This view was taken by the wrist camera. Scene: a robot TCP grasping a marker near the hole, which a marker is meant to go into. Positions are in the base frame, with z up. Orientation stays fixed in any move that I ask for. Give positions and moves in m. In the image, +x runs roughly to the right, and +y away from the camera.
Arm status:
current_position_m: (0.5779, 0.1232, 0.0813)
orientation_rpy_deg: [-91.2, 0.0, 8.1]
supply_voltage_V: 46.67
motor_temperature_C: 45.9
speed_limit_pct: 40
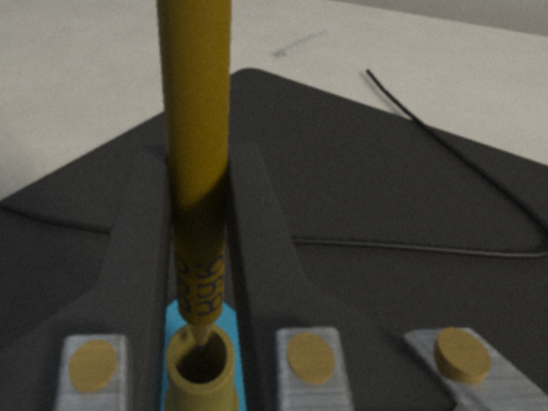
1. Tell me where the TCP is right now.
(0.5779, 0.1232, 0.0813)
